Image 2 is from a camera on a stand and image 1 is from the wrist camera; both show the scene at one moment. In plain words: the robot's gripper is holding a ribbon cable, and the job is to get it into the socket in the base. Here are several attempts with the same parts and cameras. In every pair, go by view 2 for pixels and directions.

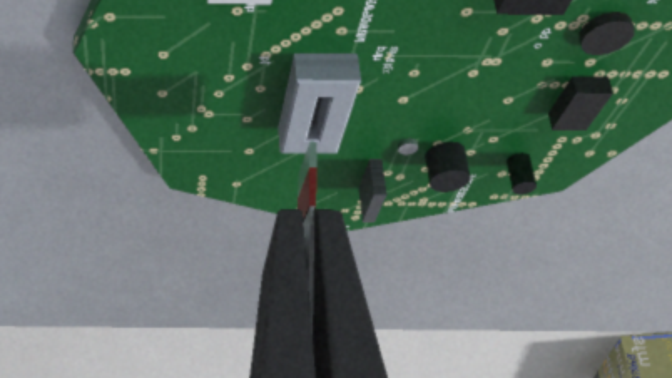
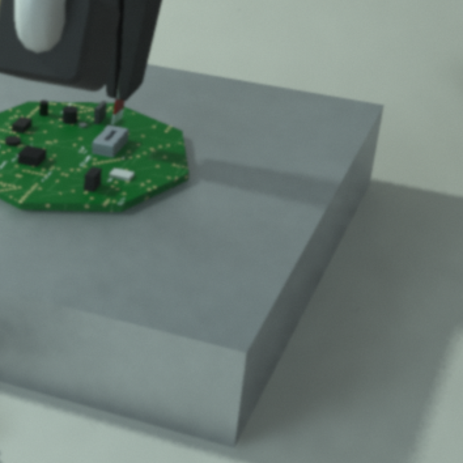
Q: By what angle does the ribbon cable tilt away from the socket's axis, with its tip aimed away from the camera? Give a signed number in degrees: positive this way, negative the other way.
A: -2.9
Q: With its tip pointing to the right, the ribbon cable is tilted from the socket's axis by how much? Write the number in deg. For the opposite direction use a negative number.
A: -5.7
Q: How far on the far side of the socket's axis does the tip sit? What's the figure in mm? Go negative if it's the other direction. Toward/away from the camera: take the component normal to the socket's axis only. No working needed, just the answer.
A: -0.2
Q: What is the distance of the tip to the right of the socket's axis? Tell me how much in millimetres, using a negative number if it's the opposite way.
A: 2.0
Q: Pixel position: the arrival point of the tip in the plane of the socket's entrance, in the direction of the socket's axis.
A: (116, 135)
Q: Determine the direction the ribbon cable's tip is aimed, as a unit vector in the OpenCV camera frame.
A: [-0.09, 0.85, 0.52]

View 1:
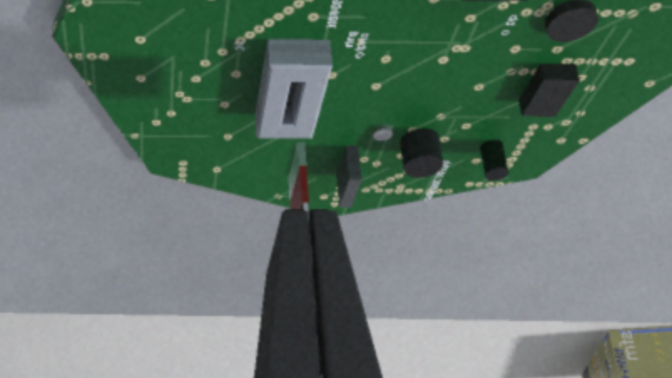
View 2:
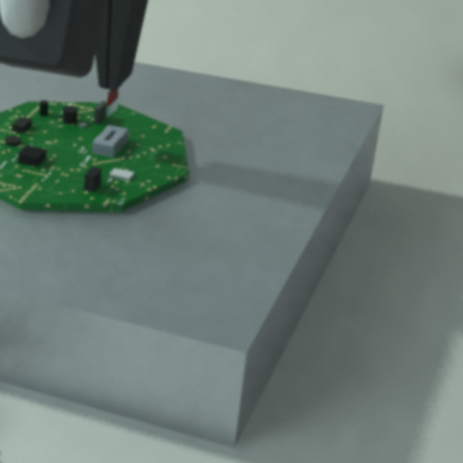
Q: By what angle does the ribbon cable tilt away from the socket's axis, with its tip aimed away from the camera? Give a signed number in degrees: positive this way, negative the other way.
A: 0.0
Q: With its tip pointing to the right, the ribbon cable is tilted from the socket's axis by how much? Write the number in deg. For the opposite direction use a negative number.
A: 0.0
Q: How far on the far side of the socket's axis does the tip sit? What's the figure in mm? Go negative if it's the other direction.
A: 0.0
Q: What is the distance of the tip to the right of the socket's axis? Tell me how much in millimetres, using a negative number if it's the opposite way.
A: 0.0
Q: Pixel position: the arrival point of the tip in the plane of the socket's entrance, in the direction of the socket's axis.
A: (110, 135)
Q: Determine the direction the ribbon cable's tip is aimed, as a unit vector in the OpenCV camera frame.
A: [0.01, 0.83, 0.55]

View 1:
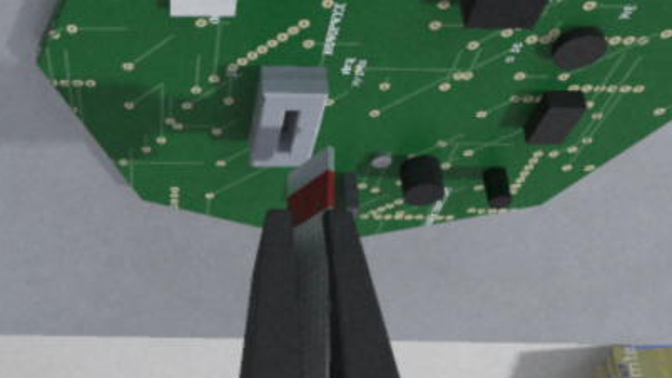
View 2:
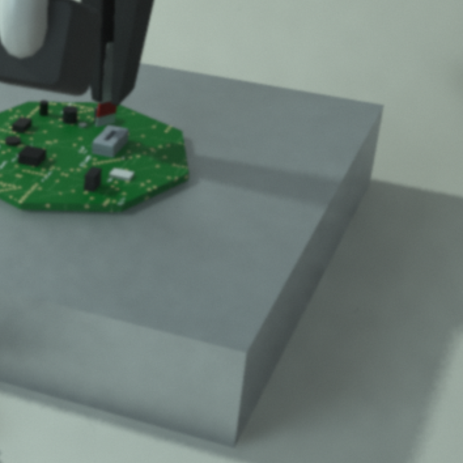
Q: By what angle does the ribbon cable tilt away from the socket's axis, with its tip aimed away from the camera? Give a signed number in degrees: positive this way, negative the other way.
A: 2.1
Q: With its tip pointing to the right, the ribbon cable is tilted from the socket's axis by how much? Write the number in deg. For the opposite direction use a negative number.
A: -4.9
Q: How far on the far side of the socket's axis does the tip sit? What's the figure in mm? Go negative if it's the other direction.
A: 3.6
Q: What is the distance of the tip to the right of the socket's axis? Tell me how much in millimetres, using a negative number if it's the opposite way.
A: -2.5
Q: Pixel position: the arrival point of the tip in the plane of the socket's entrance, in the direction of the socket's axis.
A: (104, 130)
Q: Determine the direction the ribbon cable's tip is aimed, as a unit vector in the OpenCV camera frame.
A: [-0.07, 0.81, 0.59]

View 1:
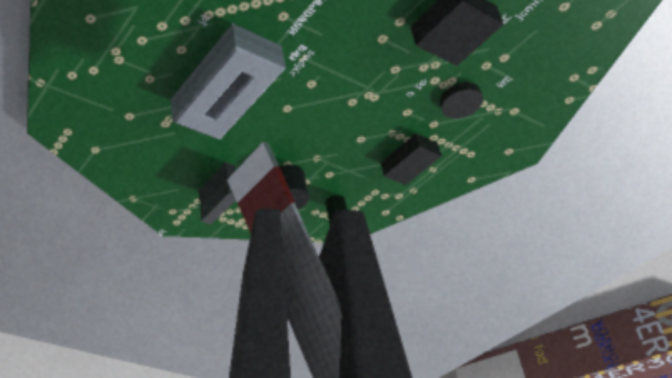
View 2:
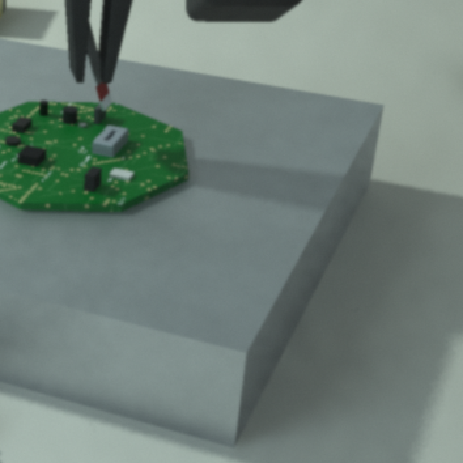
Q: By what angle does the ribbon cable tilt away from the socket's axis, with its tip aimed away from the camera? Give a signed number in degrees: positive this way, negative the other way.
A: -7.1
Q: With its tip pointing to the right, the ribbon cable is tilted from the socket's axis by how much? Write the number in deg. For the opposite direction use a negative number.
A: 17.5
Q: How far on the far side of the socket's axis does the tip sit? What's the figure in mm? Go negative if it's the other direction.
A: 0.7
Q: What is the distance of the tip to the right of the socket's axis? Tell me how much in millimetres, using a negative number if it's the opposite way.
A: -1.9
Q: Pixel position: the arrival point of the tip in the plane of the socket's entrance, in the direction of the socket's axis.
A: (105, 134)
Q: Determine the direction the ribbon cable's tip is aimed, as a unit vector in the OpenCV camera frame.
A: [0.30, 0.87, 0.40]

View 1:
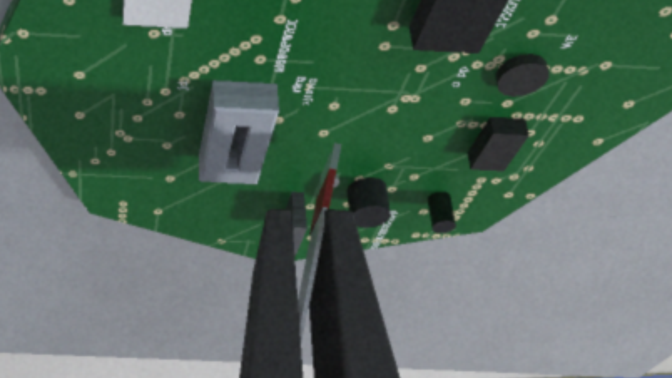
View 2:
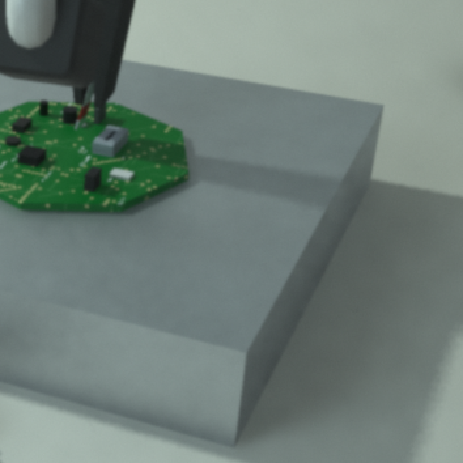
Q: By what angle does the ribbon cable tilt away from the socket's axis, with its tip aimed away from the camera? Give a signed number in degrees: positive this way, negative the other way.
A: -3.3
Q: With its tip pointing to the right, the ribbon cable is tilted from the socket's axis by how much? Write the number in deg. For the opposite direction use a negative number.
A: -14.9
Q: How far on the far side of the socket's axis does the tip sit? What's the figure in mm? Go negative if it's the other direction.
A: 4.5
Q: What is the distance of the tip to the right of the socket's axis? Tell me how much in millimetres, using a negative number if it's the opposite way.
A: -12.5
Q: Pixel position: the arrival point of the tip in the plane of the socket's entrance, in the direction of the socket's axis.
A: (79, 129)
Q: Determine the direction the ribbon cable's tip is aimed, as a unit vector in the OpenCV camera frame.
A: [-0.25, 0.82, 0.51]
